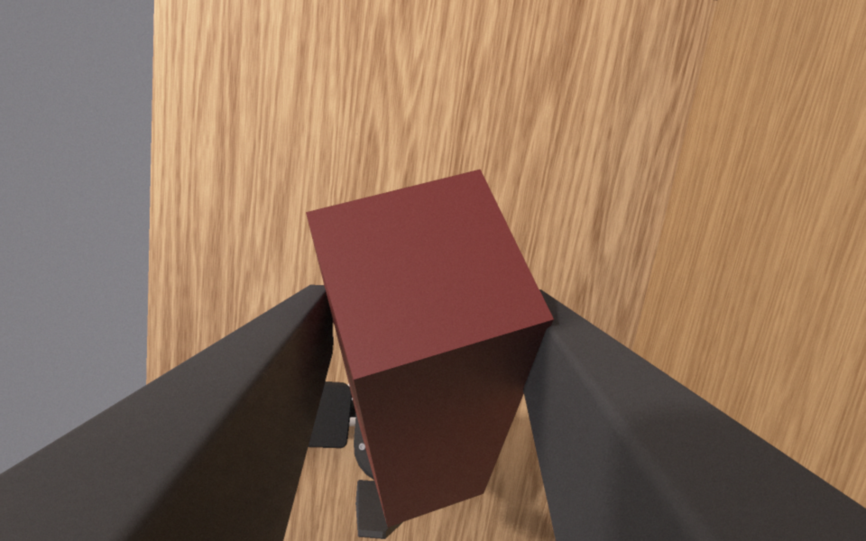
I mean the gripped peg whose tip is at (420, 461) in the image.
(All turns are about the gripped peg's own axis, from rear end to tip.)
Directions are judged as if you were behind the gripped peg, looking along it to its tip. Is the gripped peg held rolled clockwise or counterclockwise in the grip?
counterclockwise
